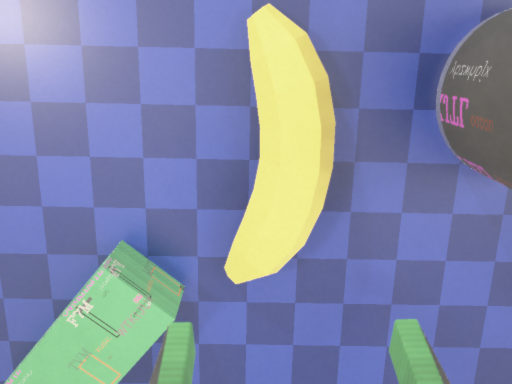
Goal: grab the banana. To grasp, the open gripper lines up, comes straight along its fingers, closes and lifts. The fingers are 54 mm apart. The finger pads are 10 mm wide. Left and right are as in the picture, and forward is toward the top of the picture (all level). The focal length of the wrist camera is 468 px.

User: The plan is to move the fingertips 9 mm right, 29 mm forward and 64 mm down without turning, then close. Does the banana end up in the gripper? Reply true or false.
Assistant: false

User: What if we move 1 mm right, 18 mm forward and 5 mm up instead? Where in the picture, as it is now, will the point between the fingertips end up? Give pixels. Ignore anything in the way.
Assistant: (301, 285)

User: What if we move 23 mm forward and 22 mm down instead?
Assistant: (288, 230)

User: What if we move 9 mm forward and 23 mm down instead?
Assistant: (287, 268)
